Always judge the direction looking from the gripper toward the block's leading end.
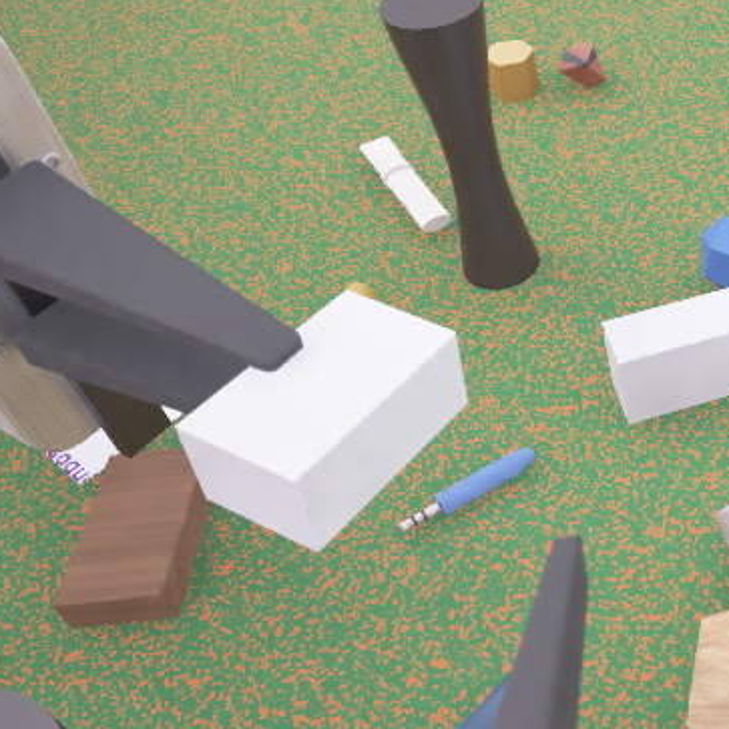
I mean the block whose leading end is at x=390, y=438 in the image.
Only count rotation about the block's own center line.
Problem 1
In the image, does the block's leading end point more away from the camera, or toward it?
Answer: Toward
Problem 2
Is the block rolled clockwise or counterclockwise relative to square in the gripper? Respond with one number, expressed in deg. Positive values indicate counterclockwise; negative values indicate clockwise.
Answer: 6
